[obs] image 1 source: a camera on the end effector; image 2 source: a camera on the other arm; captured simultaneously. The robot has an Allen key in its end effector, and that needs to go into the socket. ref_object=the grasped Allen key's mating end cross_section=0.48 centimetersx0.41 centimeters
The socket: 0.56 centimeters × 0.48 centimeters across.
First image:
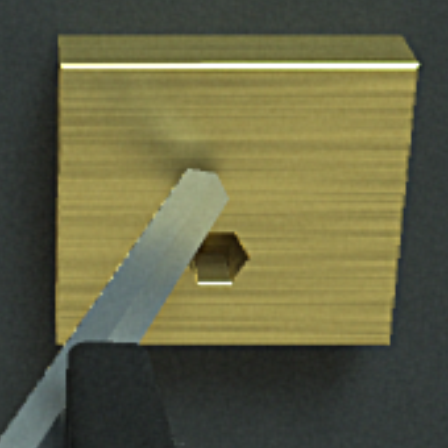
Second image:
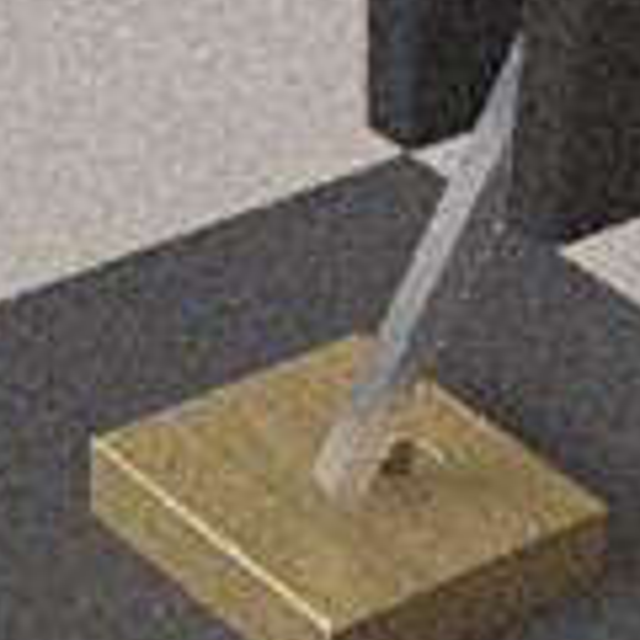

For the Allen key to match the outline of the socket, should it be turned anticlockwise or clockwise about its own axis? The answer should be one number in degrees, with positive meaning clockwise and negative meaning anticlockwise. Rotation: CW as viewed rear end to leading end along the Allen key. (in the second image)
-1
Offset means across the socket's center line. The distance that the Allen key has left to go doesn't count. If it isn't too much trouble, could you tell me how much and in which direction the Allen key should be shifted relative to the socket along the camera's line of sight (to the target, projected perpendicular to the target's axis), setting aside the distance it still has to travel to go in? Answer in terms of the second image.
6 mm away from the camera
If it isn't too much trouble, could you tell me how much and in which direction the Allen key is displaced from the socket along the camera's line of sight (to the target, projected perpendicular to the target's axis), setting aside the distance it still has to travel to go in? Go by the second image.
6 mm toward the camera
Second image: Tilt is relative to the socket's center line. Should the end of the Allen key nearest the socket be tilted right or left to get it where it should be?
right
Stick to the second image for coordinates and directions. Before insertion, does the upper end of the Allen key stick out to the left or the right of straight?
right
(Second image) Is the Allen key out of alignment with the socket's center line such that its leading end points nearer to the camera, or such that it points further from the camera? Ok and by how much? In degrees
16 deg further
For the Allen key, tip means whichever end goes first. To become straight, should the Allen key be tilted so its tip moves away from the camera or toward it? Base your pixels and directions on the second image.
It should be tilted so its tip moves toward the camera.
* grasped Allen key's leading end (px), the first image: [201, 192]
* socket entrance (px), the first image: [216, 258]
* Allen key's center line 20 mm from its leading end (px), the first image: [125, 308]
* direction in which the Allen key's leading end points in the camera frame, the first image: [0.39, -0.40, 0.83]
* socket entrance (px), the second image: [402, 456]
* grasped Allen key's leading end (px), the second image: [342, 477]
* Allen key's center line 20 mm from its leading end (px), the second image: [427, 304]
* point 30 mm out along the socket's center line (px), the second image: [424, 102]
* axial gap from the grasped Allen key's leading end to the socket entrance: 2 mm
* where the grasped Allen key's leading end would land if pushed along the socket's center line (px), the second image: [341, 500]
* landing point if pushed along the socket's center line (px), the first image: [199, 181]
